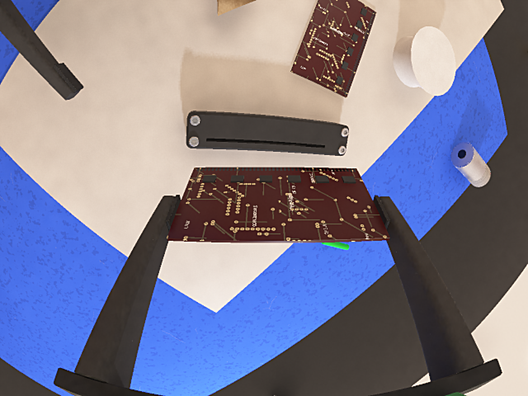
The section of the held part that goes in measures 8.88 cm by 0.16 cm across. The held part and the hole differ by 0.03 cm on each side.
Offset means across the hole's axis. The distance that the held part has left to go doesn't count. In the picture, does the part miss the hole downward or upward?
It misses downward in the picture.

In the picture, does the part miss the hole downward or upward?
It misses downward in the picture.

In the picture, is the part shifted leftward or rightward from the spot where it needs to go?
It's shifted leftward.

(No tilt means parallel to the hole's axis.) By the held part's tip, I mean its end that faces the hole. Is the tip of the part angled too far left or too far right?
Too far right

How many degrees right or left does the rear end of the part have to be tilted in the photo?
14° right.

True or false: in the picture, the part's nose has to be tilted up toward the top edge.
False

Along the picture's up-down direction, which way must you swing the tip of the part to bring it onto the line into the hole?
Downward

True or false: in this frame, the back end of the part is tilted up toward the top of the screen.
False

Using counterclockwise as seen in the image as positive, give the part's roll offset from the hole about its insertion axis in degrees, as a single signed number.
8

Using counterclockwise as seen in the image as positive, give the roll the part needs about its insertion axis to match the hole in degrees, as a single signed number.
-8

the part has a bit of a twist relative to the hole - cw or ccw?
ccw
